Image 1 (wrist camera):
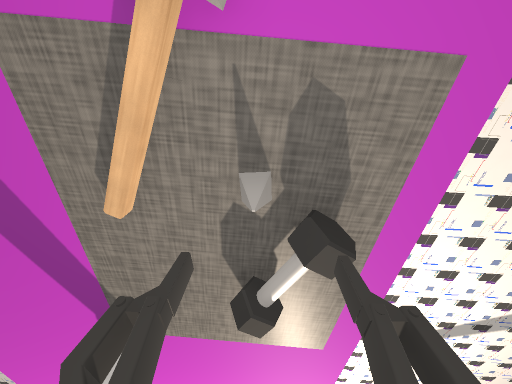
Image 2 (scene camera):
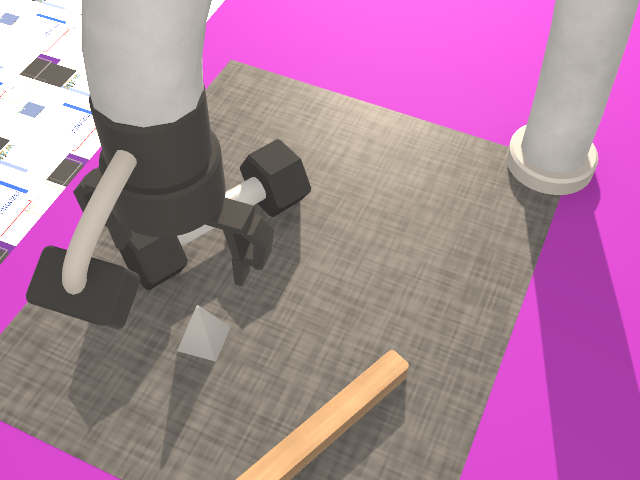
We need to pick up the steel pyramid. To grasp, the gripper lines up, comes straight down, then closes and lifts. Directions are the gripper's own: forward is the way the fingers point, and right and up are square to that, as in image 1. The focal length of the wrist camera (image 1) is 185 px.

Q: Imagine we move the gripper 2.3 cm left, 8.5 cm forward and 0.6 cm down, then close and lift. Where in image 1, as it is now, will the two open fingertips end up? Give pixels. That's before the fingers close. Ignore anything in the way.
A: (199, 203) and (285, 204)

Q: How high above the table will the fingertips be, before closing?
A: 1.9 cm

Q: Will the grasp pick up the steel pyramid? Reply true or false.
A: true

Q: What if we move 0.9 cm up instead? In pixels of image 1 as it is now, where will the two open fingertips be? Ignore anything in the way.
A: (189, 250) and (338, 253)

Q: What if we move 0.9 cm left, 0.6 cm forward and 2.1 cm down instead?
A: (187, 274) and (314, 277)

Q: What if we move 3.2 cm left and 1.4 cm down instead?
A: (150, 273) and (284, 277)

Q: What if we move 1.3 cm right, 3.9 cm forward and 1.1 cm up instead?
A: (222, 214) and (338, 216)
